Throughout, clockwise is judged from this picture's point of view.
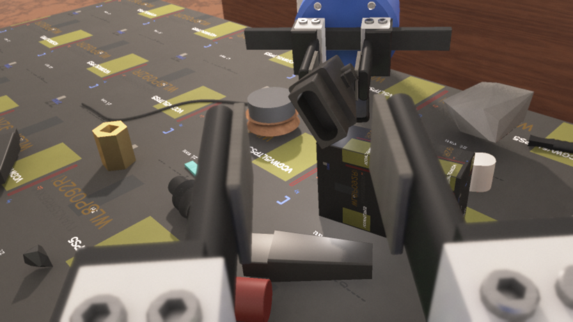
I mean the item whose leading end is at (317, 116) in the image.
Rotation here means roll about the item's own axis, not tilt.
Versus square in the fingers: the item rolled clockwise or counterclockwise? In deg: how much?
Counterclockwise, 32 degrees

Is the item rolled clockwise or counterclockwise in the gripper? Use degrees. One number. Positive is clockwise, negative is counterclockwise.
-32
